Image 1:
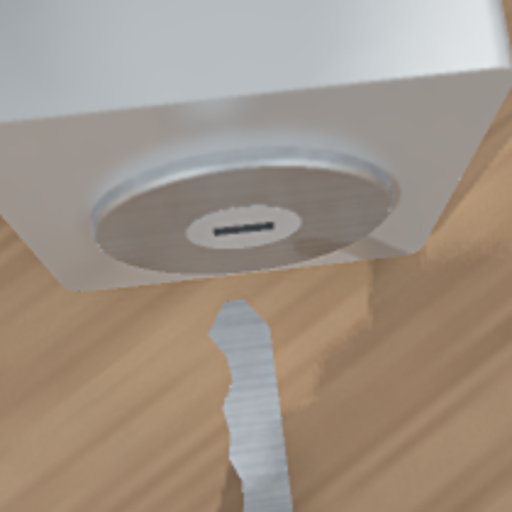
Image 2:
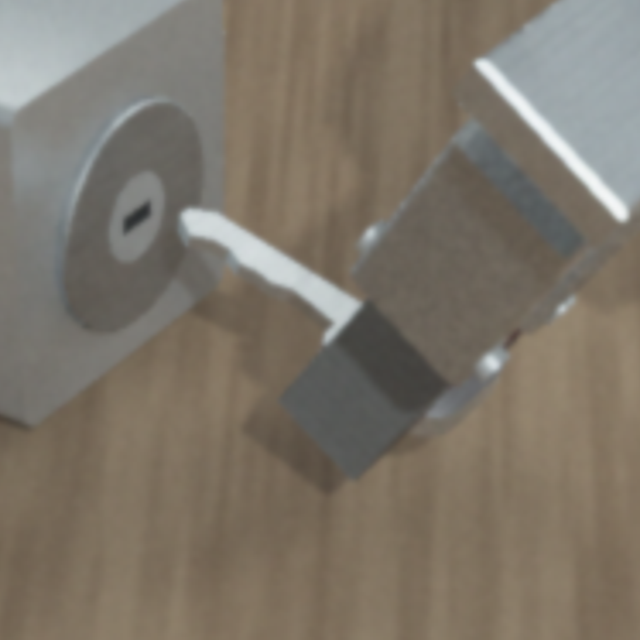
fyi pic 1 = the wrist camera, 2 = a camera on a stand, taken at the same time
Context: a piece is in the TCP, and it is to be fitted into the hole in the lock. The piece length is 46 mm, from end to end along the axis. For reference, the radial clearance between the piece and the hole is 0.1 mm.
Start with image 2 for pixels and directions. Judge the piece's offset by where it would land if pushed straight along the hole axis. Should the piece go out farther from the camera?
Yes
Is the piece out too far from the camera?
No
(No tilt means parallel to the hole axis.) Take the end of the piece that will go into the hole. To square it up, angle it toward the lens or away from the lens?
Away from the lens
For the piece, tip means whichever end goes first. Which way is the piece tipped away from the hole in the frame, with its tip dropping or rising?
rising
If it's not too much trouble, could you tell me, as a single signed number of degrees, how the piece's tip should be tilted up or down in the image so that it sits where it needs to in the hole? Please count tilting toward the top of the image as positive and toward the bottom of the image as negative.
-12°
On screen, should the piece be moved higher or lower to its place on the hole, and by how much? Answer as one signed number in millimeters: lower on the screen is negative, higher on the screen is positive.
-1.7 mm
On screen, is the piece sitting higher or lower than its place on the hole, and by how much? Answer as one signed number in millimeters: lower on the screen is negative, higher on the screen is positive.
+1.7 mm
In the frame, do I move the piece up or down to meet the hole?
down
